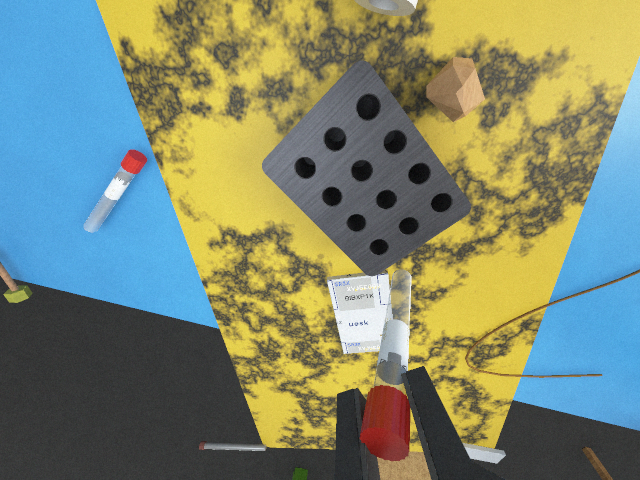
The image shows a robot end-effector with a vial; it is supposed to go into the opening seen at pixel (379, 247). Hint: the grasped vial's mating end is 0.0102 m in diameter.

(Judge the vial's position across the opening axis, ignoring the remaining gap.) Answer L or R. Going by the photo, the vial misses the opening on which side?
R
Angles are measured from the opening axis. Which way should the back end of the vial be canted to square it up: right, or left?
It should be canted right.
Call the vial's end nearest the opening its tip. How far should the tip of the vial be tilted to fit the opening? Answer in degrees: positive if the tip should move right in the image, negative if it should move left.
-12°
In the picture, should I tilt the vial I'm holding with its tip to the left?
Yes
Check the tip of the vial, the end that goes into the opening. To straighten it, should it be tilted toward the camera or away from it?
Toward the camera
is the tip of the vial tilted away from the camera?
yes
